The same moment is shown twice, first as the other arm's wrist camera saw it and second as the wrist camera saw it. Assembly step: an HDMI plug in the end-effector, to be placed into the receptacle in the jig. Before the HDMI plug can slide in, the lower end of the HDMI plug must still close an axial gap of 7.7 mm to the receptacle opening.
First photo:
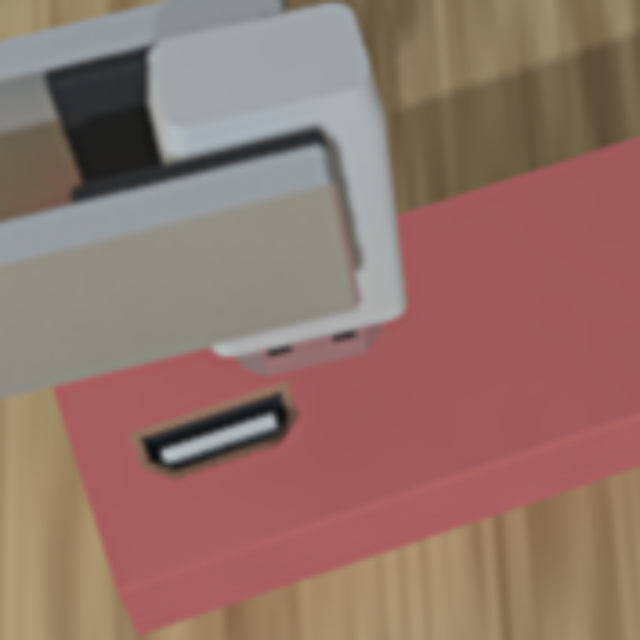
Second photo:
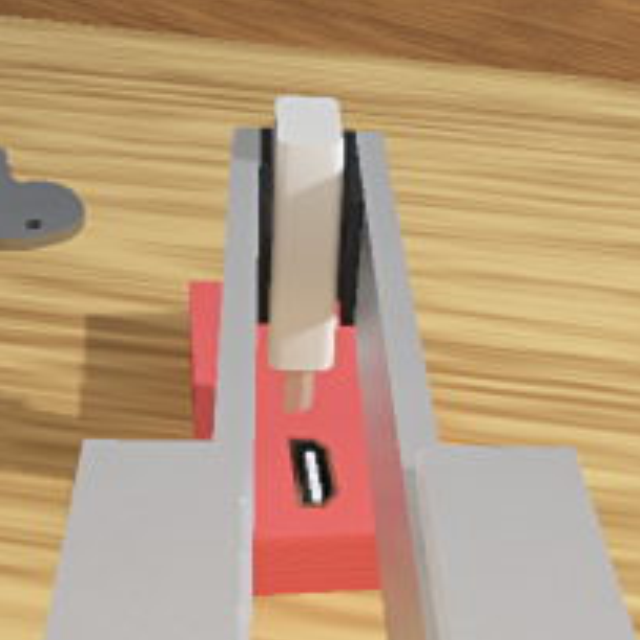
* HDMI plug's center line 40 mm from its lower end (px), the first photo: x=266, y=103
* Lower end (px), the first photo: x=311, y=345

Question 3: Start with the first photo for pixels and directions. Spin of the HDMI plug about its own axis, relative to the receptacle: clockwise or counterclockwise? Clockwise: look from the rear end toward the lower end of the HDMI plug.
Clockwise
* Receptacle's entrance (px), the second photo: x=313, y=471

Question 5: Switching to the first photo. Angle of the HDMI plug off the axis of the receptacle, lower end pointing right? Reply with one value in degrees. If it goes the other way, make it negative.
-2

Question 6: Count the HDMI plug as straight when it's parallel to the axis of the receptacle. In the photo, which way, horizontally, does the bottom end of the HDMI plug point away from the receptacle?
Left
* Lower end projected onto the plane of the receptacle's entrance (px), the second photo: x=295, y=425
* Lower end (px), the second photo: x=297, y=387
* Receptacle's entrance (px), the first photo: x=217, y=434
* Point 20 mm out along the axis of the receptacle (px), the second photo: x=320, y=365

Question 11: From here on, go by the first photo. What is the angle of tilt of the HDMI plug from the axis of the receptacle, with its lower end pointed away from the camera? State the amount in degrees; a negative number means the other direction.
0
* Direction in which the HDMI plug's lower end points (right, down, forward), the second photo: [-0.05, 0.87, 0.48]
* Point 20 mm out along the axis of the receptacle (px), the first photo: x=183, y=334

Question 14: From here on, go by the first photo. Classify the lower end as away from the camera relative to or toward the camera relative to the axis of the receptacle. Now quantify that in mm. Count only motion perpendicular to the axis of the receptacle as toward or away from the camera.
Away, 2 mm
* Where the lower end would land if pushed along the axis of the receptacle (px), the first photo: x=321, y=384
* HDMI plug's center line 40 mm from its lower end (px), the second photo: x=307, y=154

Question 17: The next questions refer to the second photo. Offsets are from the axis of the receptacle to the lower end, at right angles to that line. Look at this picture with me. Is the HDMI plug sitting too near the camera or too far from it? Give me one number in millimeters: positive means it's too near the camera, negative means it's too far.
-11 mm
